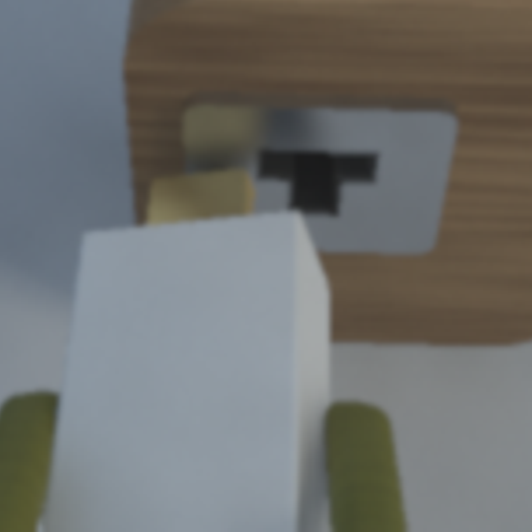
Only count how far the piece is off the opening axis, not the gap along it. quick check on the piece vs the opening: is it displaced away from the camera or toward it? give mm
away from the camera, 0.9 mm
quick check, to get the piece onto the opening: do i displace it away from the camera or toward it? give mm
toward the camera, 0.9 mm
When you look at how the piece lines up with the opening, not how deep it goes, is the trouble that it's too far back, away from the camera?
Yes
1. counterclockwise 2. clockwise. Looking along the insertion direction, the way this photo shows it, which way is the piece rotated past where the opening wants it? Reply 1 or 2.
1
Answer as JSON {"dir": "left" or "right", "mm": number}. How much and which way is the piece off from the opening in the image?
{"dir": "left", "mm": 9.8}
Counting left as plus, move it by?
-9.8 mm
